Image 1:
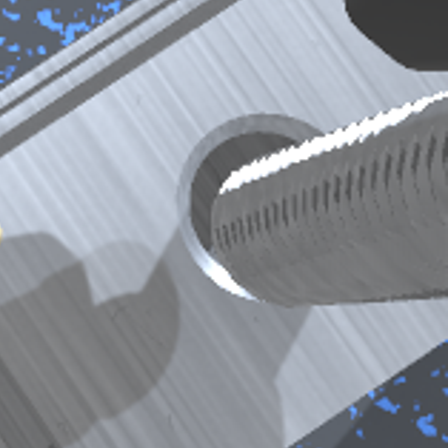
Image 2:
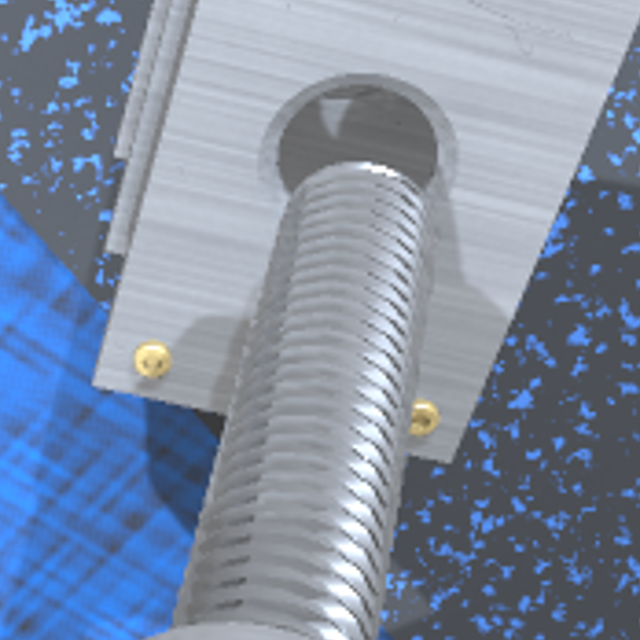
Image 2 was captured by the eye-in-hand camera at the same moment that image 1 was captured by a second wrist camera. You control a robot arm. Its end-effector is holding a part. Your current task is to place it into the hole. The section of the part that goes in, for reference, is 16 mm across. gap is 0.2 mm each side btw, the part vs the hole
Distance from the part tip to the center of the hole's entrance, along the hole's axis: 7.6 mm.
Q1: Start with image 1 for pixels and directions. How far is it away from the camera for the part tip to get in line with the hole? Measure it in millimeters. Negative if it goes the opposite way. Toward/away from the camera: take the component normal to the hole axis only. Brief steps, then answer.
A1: Image 1: tip at (286, 229), hole at (270, 207)
Image 2: tip at (360, 228), hole at (357, 164)
Let g be the gap along the axis, d the offset away from image 1's camera, and s the offset downward in image 1
s ≈ 2.2 mm
In image 1 it looks 1.5 mm out along the axis: 0.41 g + 0.91 d - 0.01 s = 1.5
In image 2 it looks 6.2 mm out along the axis: 0.49 g - 0.46 d + 0.74 s = 6.2
Solving: g = 7.7 mm, d = -1.8 mm
So: +1.8

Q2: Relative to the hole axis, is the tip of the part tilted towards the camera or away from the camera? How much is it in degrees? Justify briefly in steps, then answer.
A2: If it were straight, the part would be seen about 25° from end-on
It's seen about 18° from end-on
Its back end leans 25 - 18 = 7° towards the camera, so its tip points away from the camera
So: away, 7°

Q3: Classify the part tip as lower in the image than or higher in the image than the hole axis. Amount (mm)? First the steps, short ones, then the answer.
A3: Tip at (286, 229), hole at (270, 207)
Gap along the axis ≈ 7.6 mm
Pushed straight in, it lands at (253, 227)
Its miss has a component of 21.1 px down in the image
Scale that way ≈ 9.37 px/mm
Offset = 21.1 / 9.37 = 2.3 mm
So: lower, 2.3 mm
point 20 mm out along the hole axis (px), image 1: (366, 211)
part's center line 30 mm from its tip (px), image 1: (406, 206)
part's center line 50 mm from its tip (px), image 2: (293, 545)
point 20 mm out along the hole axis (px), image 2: (367, 269)
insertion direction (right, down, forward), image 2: [0.05, -0.64, 0.77]
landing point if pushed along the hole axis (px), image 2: (356, 189)
